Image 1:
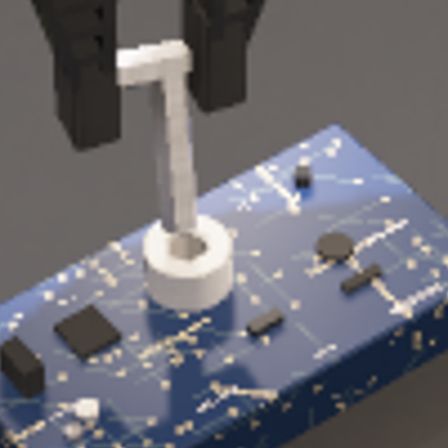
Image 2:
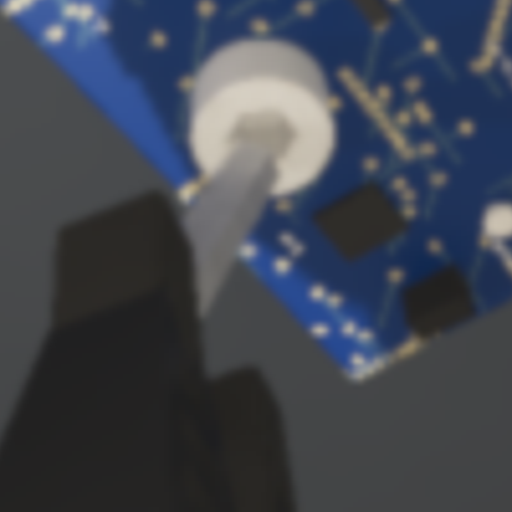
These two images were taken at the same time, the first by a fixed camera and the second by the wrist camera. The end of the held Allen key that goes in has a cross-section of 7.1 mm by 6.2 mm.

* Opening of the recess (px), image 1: [186, 244]
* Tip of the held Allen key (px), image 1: [179, 228]
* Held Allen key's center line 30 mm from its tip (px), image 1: [167, 78]
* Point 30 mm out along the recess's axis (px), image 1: [179, 128]
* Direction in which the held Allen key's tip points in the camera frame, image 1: [0.11, 0.91, 0.40]
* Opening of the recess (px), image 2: [263, 141]
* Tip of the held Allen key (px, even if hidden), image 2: [253, 163]
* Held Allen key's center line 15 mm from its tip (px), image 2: [206, 242]
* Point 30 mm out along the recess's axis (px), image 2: [274, 311]
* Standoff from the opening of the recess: 3 mm
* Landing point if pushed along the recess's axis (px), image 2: [252, 149]
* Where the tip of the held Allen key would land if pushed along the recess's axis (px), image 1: [180, 239]
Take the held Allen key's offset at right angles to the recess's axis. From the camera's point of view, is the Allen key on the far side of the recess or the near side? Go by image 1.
The far side
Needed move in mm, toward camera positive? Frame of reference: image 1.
1 mm
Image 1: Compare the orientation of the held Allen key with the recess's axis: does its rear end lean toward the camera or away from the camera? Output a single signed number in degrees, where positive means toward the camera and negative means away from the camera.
-21
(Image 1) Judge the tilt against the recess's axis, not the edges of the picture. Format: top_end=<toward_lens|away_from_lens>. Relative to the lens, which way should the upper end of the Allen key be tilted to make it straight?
top_end=toward_lens
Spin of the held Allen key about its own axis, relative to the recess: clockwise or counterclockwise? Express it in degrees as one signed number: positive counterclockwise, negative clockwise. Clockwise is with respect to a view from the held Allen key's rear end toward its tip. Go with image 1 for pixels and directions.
-14
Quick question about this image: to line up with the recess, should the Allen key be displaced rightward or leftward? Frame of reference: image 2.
It should be displaced rightward.
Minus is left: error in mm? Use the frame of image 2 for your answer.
-1 mm
